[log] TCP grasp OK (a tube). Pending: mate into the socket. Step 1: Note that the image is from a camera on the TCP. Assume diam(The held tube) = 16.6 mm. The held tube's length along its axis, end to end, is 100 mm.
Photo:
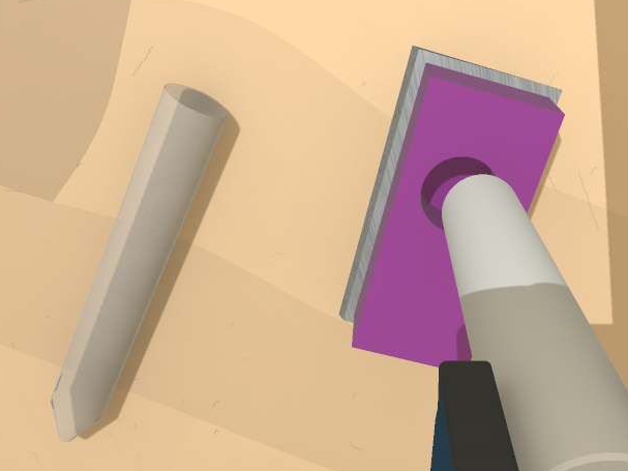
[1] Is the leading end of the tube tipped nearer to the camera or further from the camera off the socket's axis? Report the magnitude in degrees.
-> further, 3°
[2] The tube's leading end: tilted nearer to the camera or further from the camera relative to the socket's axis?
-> further
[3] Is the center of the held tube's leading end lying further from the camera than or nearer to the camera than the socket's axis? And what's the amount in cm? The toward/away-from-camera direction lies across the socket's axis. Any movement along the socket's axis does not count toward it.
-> further, 0.16 cm
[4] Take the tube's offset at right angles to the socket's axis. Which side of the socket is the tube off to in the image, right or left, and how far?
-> Right, 3.1 mm
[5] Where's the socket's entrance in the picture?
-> [460, 195]
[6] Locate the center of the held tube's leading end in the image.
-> [480, 212]
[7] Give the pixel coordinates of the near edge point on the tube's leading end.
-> [469, 176]
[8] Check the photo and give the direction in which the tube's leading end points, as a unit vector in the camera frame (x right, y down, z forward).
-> [0.01, -0.44, 0.90]
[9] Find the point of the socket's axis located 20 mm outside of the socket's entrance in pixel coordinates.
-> [469, 227]
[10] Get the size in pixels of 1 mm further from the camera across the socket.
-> 4.2
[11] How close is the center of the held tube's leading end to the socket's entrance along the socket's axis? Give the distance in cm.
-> 0.99 cm
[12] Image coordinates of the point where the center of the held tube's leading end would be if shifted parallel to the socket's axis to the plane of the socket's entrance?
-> [475, 197]
